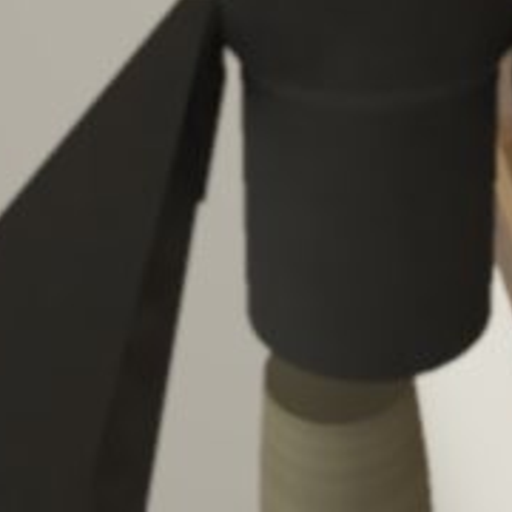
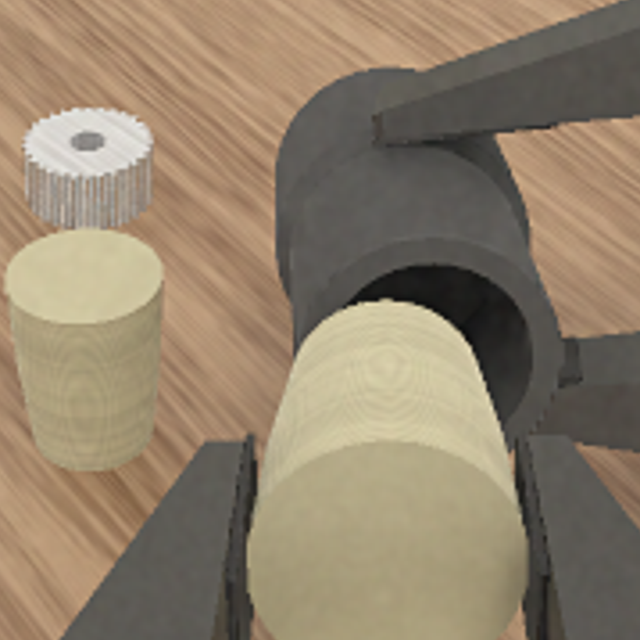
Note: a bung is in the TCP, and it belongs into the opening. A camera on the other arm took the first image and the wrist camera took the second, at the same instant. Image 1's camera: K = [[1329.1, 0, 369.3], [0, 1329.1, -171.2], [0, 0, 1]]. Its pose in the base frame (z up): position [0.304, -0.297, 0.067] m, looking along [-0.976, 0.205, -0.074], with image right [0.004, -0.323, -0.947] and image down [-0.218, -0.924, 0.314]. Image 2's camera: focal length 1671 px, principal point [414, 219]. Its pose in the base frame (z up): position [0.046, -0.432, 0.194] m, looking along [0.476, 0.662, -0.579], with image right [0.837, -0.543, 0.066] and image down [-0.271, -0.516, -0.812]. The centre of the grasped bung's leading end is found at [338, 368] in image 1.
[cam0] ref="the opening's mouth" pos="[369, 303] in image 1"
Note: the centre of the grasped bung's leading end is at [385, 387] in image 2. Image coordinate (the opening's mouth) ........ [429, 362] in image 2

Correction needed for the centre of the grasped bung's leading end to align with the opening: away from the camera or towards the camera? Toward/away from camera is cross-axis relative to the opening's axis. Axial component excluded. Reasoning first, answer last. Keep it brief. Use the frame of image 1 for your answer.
Image 1: leading end at [338, 368], opening at [369, 303]
Image 2: leading end at [385, 387], opening at [429, 362]
Let g be the gap along the axis, d the offset away from image 1's camera, and s the offset to the right in image 1
s ≈ -4.0 mm
In image 1 it looks 8.0 mm out along the axis: 0.82 g - 0.57 d - 0.01 s = 8.0
In image 2 it looks -5.0 mm across the axis (right is positive): -1.0 d - 0.1 s = -5.0
Solving: g = 13.5 mm, d = 5.4 mm
Final answer: towards

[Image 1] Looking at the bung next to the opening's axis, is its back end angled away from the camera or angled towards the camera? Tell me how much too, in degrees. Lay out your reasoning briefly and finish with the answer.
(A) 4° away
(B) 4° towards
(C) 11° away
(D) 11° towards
Leading end at [338, 368]
20 mm back along its center line: [345, 490]
If it were straight, that would be at [339, 497]
The difference has a component of 7.1 px away from the camera
At about 5.58 px/mm, that's 7.1 / 5.58 = 1.3 mm
Its back end leans asin(1.3 / 20) = 4° that way, so its leading end points towards the camera
Final answer: A

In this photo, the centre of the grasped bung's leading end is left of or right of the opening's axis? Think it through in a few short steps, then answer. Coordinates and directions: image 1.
Leading end at [338, 368], opening at [369, 303]
Gap along the axis ≈ 13.5 mm
Pushed straight in, it lands at [337, 277]
Its miss has a component of 31.7 px left
Scale that way ≈ 8.02 px/mm
Offset = 31.7 / 8.02 = 4.0 mm
Final answer: left
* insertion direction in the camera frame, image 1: [0.00, -0.96, -0.26]
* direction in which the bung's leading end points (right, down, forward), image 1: [-0.04, -0.94, -0.33]
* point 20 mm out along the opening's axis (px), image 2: [447, 444]
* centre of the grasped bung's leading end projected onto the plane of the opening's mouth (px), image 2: [377, 335]

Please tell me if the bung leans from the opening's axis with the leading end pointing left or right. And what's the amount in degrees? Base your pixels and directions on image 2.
right, 4°

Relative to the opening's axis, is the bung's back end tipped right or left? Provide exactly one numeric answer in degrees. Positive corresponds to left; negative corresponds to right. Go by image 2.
4
